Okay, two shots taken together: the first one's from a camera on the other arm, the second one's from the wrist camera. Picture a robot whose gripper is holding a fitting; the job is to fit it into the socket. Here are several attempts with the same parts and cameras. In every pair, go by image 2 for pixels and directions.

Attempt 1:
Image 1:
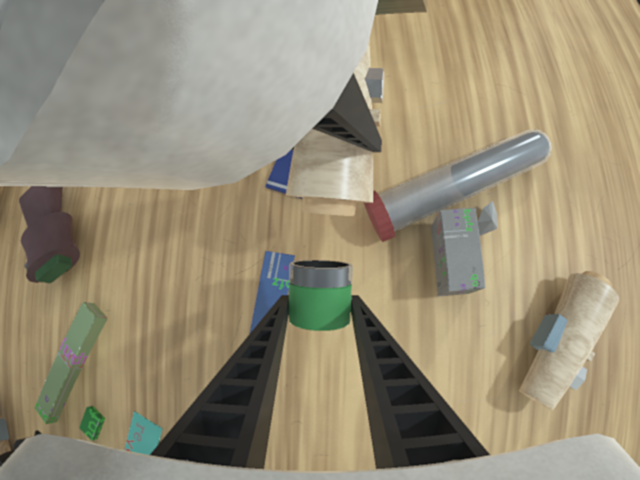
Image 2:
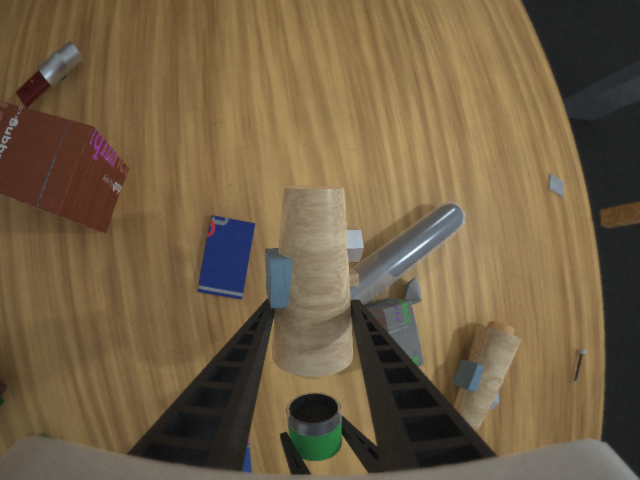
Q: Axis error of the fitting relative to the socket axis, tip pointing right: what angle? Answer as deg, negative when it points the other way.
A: -3
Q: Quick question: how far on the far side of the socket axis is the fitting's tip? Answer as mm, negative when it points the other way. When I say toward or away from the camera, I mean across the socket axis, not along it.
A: 4.4
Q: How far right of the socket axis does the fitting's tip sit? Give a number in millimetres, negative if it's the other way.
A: 0.7
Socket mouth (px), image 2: [313, 407]
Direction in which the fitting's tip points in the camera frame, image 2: [-0.01, 0.98, 0.20]

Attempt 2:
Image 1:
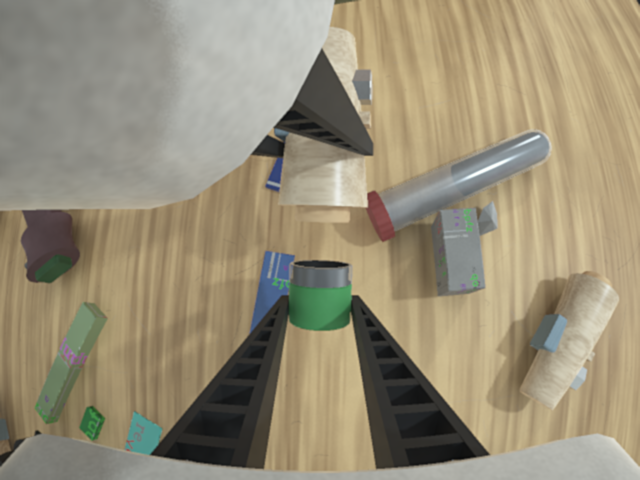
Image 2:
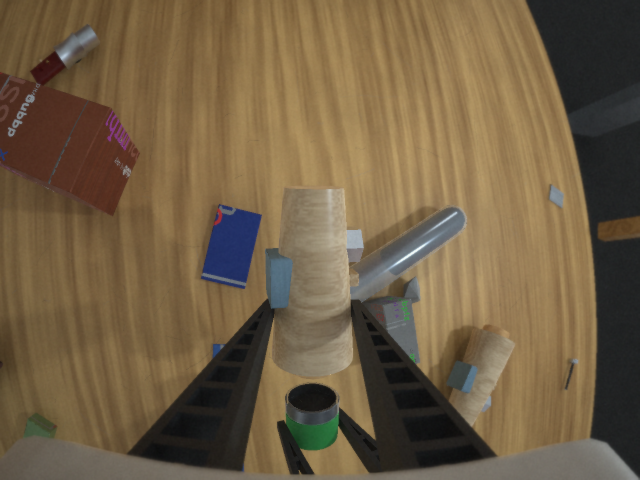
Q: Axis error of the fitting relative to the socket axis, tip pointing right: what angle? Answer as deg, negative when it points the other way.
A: 0
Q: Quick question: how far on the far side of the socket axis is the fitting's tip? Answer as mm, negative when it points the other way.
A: 0.0
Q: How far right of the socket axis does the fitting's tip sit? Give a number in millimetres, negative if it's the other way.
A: 0.0
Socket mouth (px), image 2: [312, 396]
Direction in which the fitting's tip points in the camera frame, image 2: [-0.01, 0.98, 0.20]

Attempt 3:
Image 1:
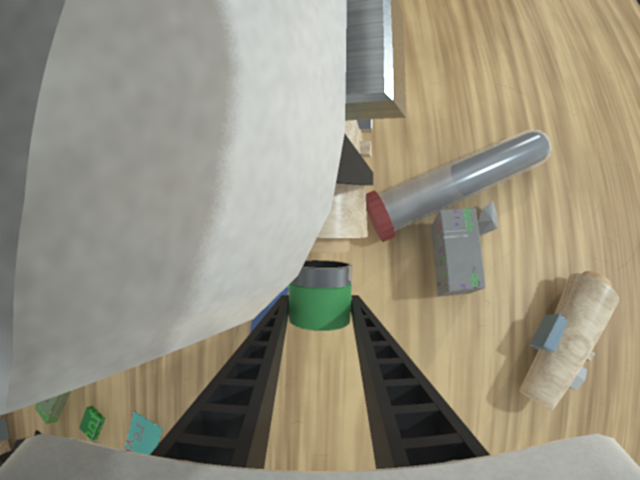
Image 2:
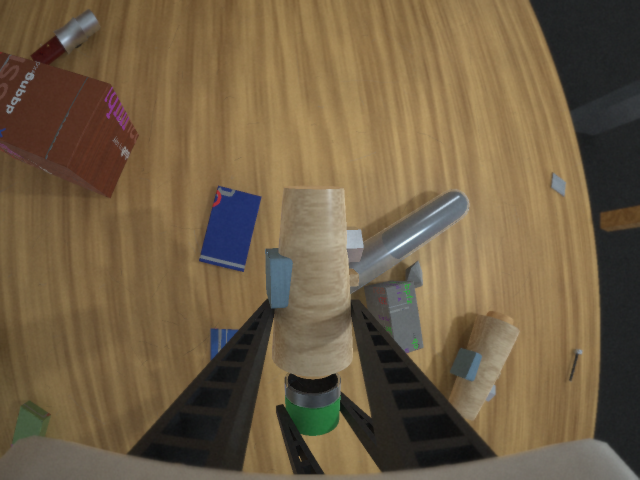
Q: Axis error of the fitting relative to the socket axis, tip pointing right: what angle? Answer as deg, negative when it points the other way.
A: 0
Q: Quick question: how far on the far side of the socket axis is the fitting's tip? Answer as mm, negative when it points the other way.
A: 1.8
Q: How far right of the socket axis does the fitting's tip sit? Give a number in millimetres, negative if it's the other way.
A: -0.2
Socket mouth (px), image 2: [312, 378]
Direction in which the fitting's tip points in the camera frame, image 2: [-0.01, 0.98, 0.20]
